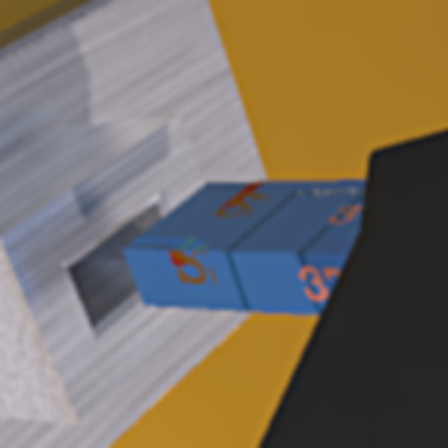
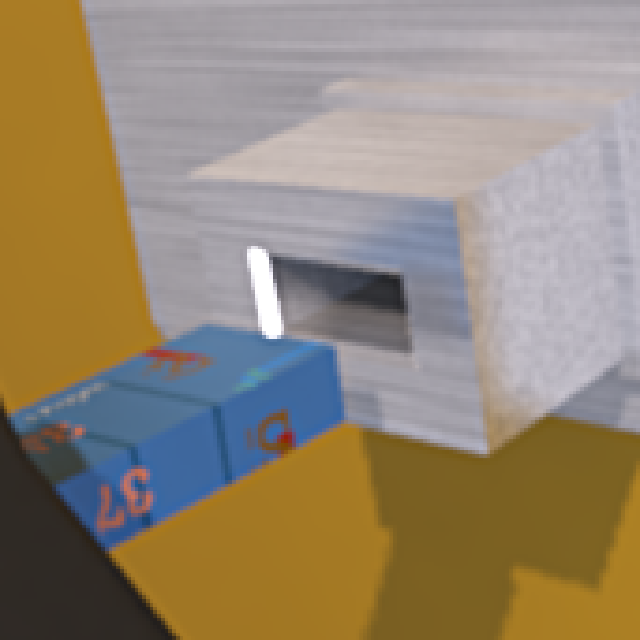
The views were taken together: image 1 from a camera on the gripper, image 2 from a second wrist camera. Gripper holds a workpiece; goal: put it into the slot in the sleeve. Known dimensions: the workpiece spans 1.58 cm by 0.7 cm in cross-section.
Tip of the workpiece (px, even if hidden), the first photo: [173, 242]
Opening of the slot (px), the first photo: [130, 262]
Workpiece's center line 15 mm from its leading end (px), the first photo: [280, 244]
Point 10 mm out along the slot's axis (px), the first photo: [193, 261]
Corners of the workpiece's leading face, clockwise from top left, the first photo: [123, 250], [203, 187], [219, 234], [142, 300]
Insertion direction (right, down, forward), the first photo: [-0.88, 0.05, 0.47]
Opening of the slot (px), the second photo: [331, 307]
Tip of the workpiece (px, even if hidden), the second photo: [277, 369]
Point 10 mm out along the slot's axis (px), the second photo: [257, 348]
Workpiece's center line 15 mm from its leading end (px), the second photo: [155, 430]
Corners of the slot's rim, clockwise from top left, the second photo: [258, 258], [395, 277], [407, 360], [273, 335]
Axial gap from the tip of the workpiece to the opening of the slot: 8.4 mm
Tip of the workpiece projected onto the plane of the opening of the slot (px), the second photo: [338, 334]
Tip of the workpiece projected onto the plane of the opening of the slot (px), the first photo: [120, 244]
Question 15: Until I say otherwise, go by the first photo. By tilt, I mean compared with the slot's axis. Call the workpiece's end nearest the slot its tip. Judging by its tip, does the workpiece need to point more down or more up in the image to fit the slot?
down
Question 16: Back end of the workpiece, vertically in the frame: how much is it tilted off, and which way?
2°, down
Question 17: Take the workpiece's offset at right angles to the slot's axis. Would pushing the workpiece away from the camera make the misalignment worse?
No
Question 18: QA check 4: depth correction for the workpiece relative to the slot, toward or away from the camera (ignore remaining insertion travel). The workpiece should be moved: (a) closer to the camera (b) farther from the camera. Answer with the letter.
b
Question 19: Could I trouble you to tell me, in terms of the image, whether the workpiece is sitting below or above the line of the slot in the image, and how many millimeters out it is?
Above, 2.2 mm
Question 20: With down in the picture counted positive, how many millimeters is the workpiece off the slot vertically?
-2.2 mm
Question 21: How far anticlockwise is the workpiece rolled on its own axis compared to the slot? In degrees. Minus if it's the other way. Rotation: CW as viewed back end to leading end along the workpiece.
1
